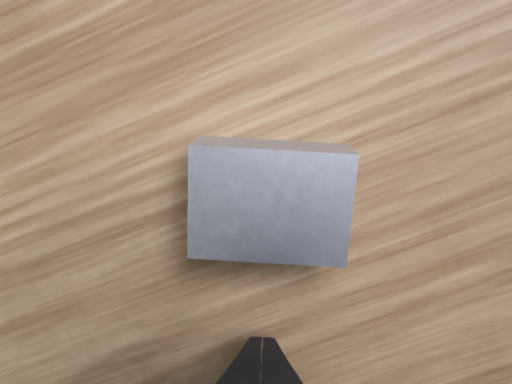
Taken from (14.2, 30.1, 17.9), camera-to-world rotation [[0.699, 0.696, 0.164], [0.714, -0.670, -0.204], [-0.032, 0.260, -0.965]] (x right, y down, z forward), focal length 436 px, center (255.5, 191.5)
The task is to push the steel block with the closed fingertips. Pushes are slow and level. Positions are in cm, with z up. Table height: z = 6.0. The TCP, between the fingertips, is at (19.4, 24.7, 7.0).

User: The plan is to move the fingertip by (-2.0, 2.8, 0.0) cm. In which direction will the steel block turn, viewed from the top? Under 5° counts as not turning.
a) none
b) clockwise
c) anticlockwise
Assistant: c

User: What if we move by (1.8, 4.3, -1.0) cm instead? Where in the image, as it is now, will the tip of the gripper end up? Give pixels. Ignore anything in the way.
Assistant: (407, 276)

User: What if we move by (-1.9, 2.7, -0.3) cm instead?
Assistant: (284, 233)

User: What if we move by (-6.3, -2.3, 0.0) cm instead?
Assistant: (39, 246)

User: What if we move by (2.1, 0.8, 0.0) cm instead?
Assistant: (331, 375)
